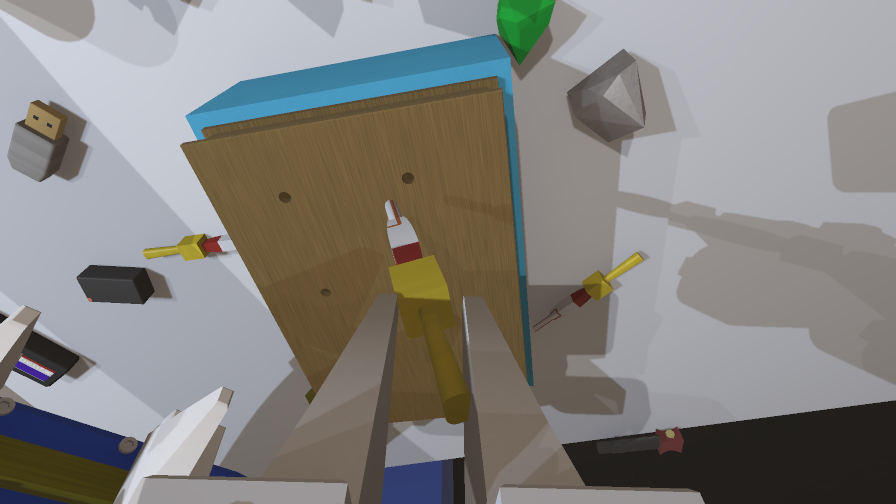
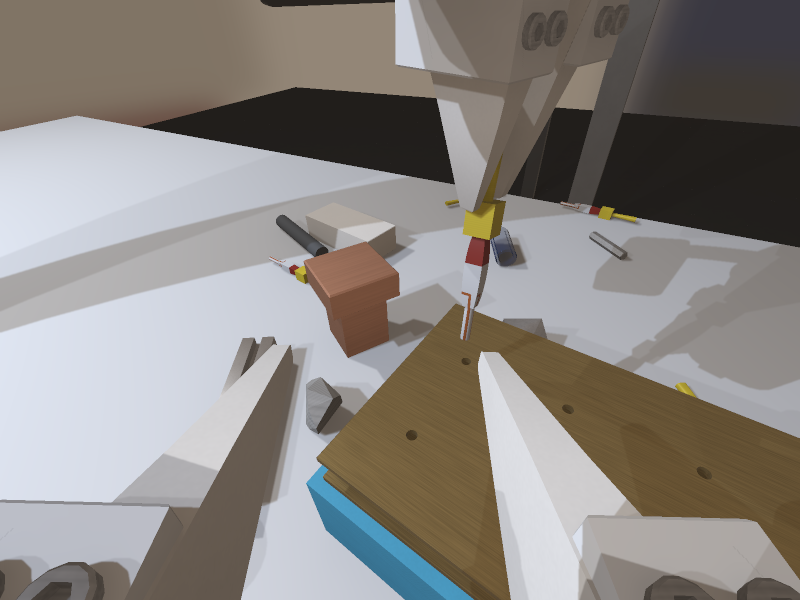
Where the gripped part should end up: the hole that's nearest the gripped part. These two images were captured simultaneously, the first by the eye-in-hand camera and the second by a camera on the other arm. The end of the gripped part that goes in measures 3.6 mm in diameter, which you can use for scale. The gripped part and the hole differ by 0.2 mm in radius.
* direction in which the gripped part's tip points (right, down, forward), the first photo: [-0.23, -0.46, 0.86]
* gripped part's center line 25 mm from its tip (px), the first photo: [404, 245]
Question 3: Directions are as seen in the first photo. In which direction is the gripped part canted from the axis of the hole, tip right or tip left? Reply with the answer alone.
left
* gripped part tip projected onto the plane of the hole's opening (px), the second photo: [461, 366]
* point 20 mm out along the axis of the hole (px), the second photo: [470, 327]
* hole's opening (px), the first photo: [408, 178]
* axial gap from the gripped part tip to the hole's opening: 17 mm
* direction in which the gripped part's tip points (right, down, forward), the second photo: [-0.05, 0.90, 0.44]
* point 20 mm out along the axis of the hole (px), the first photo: [403, 209]
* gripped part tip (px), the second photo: [464, 338]
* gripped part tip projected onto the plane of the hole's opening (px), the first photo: [396, 179]
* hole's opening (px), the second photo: [466, 361]
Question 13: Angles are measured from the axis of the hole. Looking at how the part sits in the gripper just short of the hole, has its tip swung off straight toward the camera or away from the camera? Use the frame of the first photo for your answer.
Its tip has swung 9° away from the camera.
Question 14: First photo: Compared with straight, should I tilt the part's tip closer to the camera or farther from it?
Closer to the camera.
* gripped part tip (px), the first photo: [390, 205]
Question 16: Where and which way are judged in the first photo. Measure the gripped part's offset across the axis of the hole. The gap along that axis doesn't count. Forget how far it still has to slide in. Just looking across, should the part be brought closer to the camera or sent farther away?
closer
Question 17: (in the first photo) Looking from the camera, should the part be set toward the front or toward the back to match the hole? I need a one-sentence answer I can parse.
It should be set toward the front.
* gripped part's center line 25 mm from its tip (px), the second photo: [474, 278]
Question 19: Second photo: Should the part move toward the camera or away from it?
away
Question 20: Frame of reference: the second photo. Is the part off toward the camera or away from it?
toward
